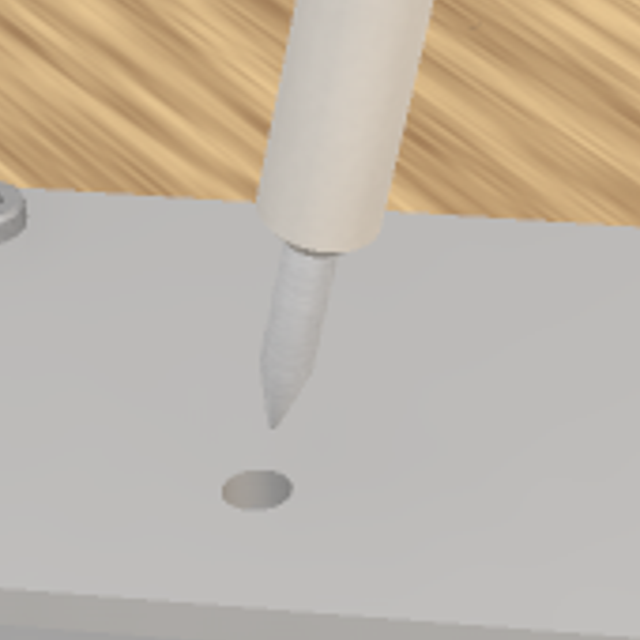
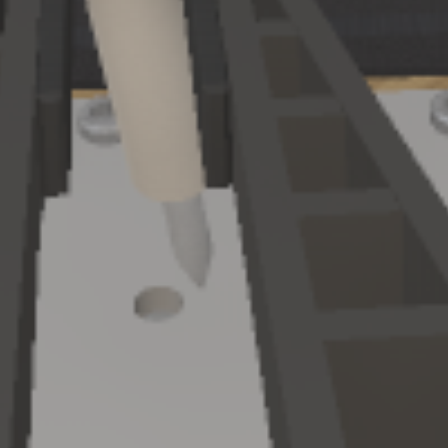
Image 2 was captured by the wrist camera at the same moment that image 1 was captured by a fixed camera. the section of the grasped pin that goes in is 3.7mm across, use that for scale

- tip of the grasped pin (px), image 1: [272, 426]
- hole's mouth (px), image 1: [257, 490]
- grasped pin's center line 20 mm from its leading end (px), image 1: [323, 190]
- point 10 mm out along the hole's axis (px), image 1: [245, 365]
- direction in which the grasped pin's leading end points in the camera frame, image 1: [-0.22, 0.68, 0.70]
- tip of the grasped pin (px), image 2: [201, 286]
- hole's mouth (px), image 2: [158, 303]
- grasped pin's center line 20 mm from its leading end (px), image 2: [171, 151]
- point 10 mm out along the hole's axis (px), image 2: [149, 218]
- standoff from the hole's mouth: 2.2 mm
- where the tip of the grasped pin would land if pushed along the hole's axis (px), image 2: [202, 305]
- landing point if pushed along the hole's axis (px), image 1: [274, 454]
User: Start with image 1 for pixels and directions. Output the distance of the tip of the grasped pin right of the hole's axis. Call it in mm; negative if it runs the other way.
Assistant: +1.4
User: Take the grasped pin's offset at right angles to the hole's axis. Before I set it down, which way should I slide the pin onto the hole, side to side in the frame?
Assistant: Left
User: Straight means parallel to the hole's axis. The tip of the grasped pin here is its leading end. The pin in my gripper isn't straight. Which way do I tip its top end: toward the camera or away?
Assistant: Away from the camera.
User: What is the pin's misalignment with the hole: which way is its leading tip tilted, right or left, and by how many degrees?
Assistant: Left, 13 degrees
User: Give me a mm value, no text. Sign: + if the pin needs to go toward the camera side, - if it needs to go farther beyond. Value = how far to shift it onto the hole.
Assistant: 4.1
